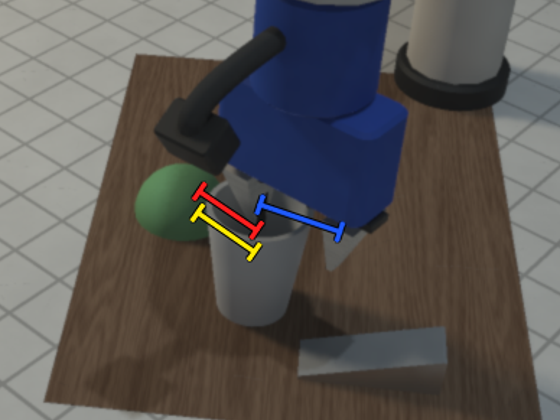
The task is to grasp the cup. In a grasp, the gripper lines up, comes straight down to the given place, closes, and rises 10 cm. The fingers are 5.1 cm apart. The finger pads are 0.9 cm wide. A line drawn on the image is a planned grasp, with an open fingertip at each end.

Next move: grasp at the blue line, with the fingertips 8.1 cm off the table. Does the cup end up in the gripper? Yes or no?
No
